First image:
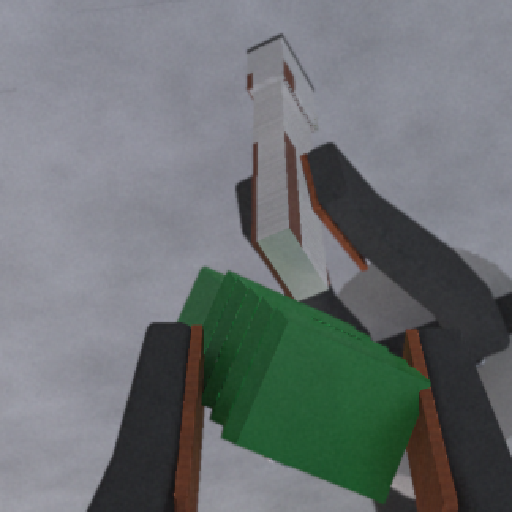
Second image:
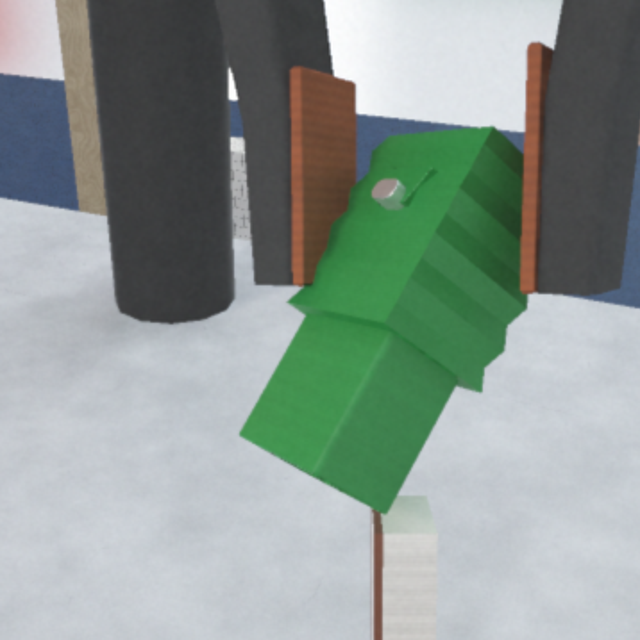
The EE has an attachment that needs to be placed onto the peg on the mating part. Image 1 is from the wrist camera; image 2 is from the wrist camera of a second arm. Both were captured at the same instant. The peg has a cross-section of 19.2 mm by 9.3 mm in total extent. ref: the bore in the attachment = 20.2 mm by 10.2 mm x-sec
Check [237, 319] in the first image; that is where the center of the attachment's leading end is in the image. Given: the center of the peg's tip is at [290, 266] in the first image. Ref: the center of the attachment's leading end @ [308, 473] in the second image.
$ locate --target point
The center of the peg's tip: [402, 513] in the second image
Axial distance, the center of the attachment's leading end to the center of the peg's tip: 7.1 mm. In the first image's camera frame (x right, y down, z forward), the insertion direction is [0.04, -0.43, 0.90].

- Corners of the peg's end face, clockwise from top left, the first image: [251, 243], [289, 227], [328, 289], [291, 303]

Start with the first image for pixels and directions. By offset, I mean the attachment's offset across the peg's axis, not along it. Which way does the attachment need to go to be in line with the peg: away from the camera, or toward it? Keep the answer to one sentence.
It needs to go toward the camera.

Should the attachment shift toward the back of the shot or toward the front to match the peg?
Toward the front
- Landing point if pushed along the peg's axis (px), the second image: [309, 518]

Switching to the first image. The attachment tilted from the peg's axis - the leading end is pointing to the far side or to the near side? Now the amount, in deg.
28.7 degrees to the far side

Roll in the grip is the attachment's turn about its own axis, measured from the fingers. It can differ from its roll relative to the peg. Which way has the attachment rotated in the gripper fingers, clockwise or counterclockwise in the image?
Clockwise

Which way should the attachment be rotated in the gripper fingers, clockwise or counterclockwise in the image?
Counterclockwise
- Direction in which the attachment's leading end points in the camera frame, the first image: [-0.25, 0.06, 0.97]
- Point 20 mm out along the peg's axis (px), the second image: [403, 387]

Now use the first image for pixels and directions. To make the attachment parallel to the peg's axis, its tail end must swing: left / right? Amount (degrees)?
17.6 degrees left

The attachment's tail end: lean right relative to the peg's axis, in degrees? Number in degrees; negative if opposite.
17.6
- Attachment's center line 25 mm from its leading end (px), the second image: [386, 332]
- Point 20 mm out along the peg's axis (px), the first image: [293, 333]

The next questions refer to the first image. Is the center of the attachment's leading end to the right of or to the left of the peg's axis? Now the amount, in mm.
11.6 mm left

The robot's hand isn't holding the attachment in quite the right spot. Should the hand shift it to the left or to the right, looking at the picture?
It should shift it to the right.
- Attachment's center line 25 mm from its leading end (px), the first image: [273, 353]
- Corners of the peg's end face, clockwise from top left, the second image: [370, 495], [426, 495], [437, 533], [373, 533]

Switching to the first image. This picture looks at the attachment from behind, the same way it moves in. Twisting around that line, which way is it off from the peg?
Counterclockwise.

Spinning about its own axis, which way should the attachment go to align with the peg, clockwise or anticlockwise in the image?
It should go clockwise.
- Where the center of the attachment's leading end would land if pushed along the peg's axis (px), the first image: [238, 297]
